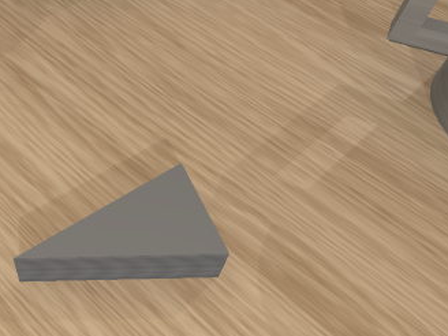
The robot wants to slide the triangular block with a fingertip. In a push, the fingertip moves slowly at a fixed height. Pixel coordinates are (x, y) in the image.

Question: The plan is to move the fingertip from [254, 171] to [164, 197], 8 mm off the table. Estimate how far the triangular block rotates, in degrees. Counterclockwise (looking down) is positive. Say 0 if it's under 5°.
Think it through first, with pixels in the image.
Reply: In the image, it goes mostly left.
The center of mass is at [140, 235].
The push's line passes above the center of mass.
Pushing left, above the center of mass, turns it counterclockwise.
Answer: 23
